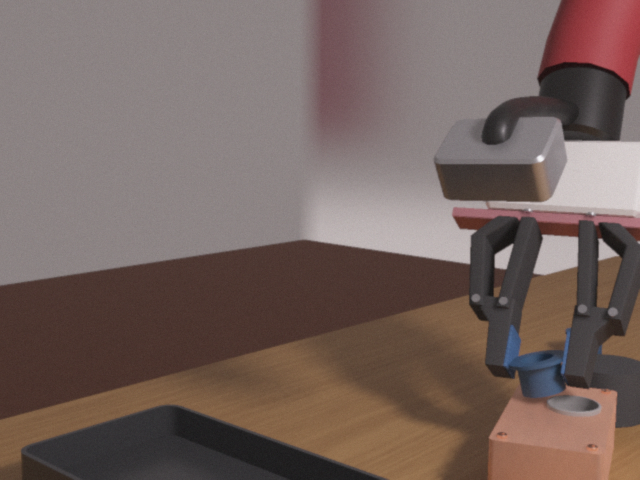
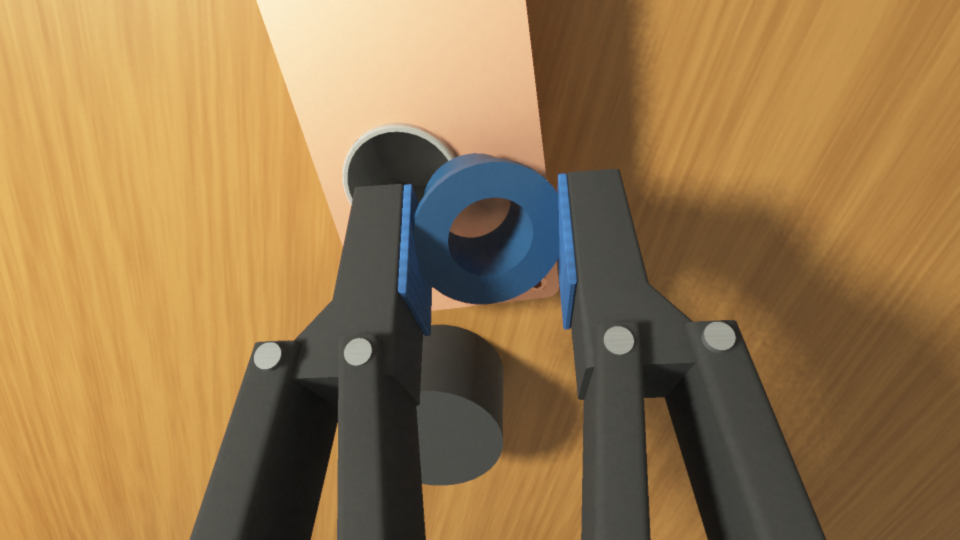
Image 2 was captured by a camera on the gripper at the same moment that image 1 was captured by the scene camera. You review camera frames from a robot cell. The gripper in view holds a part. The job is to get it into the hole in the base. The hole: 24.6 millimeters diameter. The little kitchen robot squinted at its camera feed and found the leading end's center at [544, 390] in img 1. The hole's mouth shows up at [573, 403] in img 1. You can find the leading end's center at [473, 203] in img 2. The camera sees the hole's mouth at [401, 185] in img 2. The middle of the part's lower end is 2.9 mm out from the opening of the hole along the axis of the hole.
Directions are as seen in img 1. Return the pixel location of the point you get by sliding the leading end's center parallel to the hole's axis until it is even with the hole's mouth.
[544, 396]
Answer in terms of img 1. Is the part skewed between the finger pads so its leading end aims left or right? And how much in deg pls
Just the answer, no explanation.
Right, 14 degrees
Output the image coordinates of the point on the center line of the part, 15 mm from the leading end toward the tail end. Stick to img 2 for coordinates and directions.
[488, 232]
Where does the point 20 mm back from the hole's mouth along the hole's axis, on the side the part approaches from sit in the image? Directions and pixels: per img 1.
[575, 365]
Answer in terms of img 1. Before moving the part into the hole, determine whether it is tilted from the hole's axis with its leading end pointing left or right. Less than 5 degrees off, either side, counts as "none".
Right
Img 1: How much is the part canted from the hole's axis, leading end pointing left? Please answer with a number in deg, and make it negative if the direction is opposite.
-14
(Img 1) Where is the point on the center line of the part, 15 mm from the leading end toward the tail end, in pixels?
[538, 363]
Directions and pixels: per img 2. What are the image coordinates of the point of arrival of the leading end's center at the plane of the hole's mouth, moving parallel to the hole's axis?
[474, 197]
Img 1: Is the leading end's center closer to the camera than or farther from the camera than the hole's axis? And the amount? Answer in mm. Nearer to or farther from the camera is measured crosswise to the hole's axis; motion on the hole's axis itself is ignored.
Farther, 7 mm
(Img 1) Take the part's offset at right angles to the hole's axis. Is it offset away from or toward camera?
Away
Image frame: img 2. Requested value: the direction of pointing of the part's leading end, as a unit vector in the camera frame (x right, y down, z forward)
[-0.20, -0.49, 0.85]
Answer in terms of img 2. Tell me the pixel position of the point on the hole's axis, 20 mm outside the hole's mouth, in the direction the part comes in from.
[384, 226]
